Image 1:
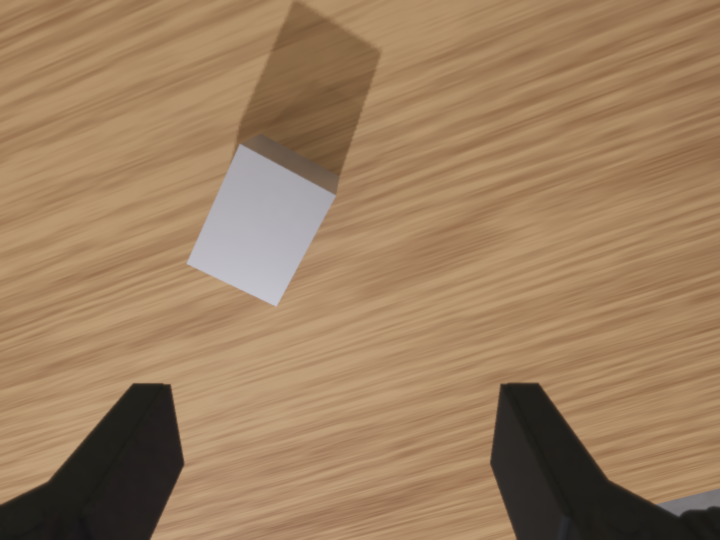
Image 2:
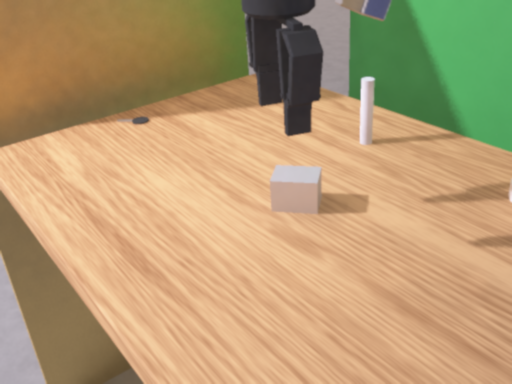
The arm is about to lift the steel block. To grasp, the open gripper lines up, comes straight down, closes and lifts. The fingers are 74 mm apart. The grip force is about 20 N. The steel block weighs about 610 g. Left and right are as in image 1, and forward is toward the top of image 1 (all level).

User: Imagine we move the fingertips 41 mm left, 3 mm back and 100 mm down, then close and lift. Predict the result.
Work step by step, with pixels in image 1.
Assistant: Open fingertips: [167, 275] and [338, 275]
Their height above the table: 22 mm
Way in: clear.
The fingers overlap it by 16 mm from their tips.
They meet a corner or a slope.
That's too steep for friction to hold.
Answer: It slips out as the fingers close.

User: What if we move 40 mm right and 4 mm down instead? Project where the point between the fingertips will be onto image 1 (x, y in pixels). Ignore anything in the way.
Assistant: [501, 413]

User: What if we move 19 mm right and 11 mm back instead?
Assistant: [414, 460]
